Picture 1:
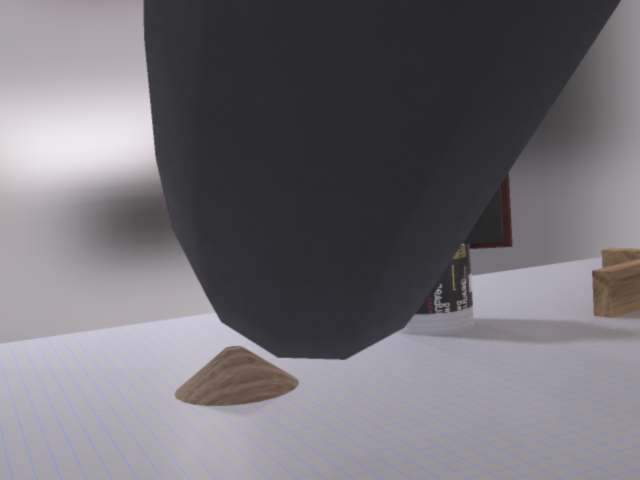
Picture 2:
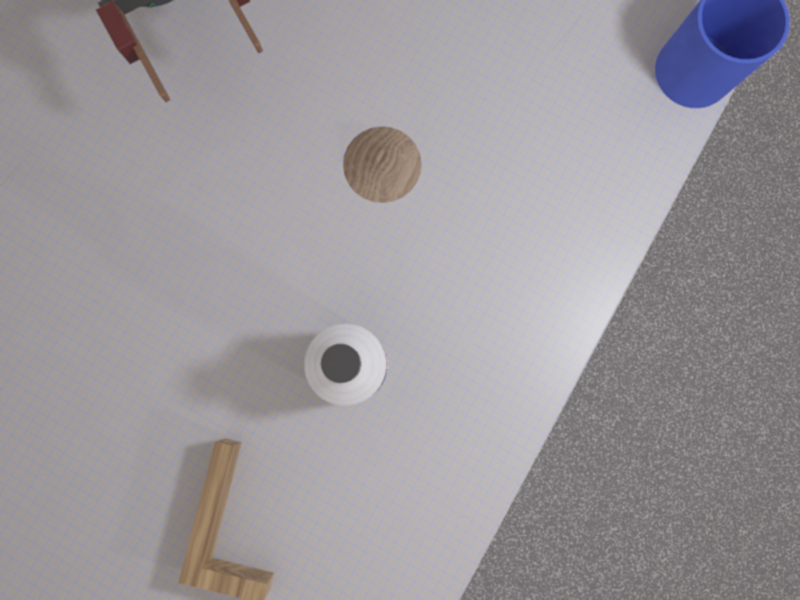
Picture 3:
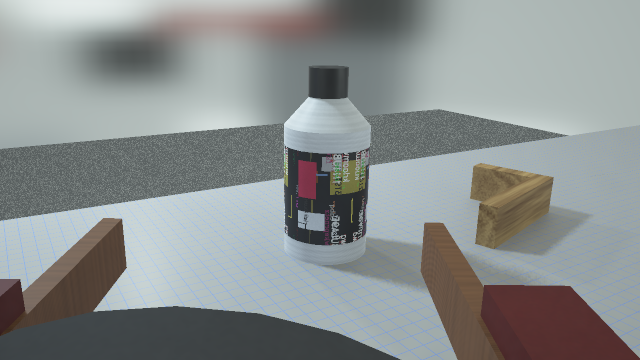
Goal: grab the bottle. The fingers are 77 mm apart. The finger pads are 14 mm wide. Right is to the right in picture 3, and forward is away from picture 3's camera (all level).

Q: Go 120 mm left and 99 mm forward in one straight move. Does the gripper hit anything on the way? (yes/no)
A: no
